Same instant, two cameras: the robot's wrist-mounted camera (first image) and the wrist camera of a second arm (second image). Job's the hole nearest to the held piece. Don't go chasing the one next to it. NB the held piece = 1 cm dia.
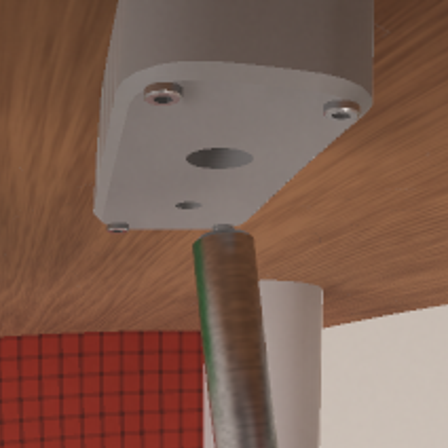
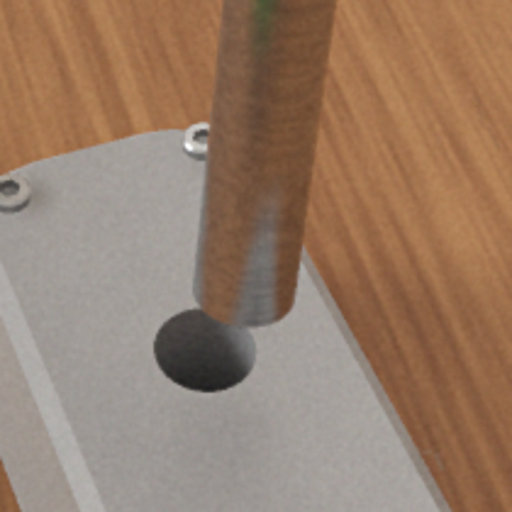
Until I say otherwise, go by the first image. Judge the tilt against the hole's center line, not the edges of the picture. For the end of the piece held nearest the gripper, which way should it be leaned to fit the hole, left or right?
left

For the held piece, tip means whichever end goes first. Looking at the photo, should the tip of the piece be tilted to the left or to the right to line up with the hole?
To the right.

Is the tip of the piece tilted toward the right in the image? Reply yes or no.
no

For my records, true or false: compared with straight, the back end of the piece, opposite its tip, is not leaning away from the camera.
True

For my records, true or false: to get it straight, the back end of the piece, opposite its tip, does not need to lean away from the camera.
False

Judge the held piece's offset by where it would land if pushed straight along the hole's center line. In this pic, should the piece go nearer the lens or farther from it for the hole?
Nearer

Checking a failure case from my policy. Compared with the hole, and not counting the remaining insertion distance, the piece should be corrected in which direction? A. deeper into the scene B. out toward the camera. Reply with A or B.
B

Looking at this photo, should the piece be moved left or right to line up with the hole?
It should be moved left.
